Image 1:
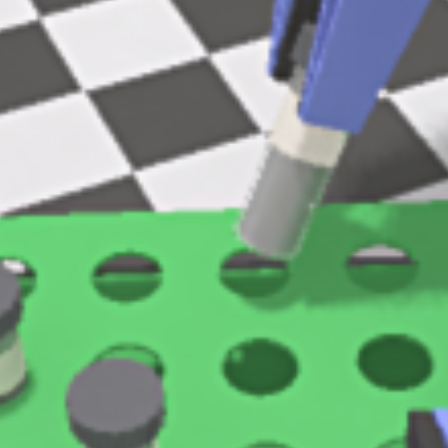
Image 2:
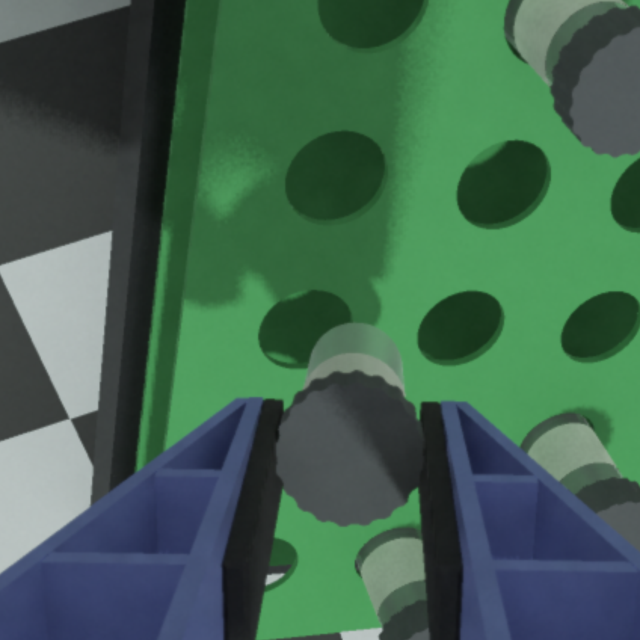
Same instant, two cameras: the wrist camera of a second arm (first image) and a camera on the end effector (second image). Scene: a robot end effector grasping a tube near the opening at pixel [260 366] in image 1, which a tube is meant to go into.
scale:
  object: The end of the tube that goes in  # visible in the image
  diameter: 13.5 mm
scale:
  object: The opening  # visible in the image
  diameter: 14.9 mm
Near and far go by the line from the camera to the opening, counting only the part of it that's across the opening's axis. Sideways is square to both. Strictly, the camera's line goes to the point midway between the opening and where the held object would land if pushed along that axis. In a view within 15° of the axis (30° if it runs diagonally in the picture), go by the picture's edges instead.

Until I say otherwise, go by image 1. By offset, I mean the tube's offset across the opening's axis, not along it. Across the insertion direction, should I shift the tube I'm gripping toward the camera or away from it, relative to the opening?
I should shift it toward the camera.

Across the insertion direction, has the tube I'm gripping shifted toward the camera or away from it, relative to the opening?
It has shifted away from the camera.

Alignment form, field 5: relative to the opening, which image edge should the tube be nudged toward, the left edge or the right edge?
Left edge

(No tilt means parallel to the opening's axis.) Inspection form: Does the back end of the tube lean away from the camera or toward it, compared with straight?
The back end leans 23° away from the camera.

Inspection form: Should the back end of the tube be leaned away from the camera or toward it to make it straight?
The back end should be leaned 23° toward the camera.

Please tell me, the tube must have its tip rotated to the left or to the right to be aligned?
To the right.

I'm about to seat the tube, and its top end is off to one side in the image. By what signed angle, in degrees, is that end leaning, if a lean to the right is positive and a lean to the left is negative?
21°
